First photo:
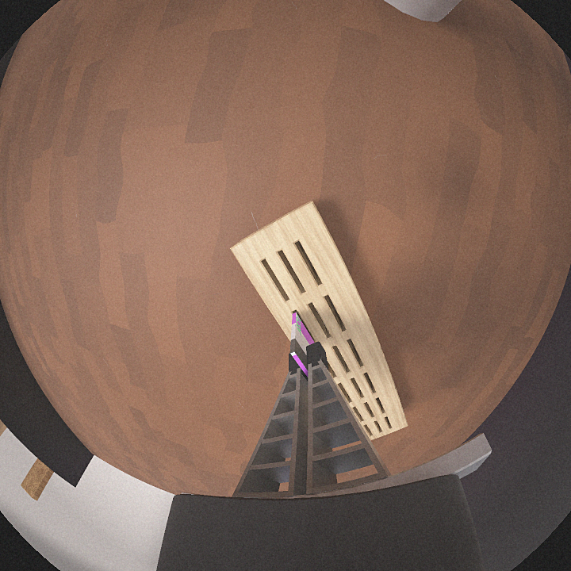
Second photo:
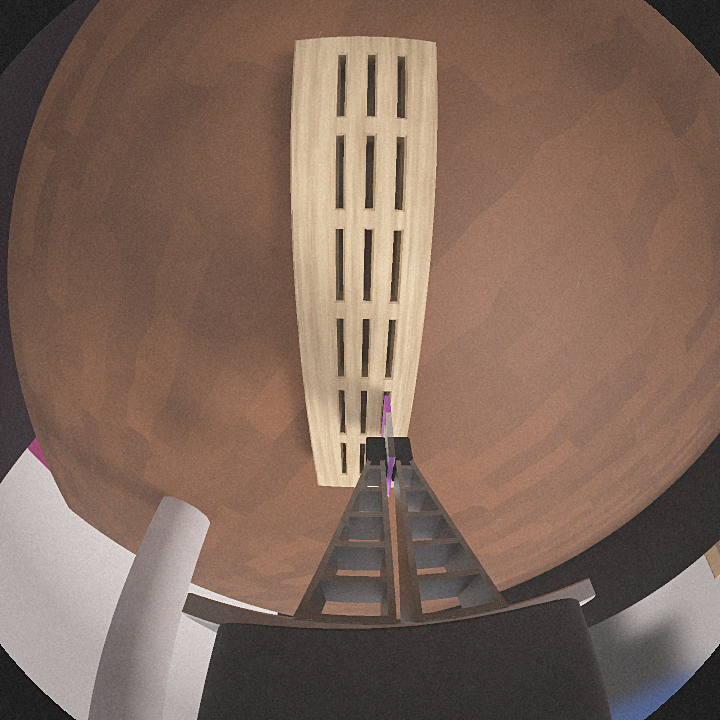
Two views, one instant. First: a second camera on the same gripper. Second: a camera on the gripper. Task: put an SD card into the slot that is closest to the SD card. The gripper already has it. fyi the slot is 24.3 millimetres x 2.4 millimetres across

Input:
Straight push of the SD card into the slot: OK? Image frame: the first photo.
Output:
Yes. It's lined up and straight, so guide it straight in.
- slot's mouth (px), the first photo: (304, 328)
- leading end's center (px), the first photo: (304, 330)
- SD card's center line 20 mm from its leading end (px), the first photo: (305, 353)
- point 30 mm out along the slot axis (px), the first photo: (305, 366)
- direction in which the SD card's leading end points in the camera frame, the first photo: [0.06, -0.37, 0.93]
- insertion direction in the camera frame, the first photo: [0.06, -0.38, 0.92]
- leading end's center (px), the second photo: (385, 417)
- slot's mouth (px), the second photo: (385, 414)
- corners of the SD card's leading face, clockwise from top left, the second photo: (384, 395), (389, 395), (385, 437), (380, 437)
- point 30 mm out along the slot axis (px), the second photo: (388, 470)
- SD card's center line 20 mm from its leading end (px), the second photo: (387, 453)
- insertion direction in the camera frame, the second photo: [0.02, -0.51, 0.86]
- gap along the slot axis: 1.7 mm
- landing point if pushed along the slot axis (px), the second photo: (384, 415)
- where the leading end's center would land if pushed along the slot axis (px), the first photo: (304, 328)
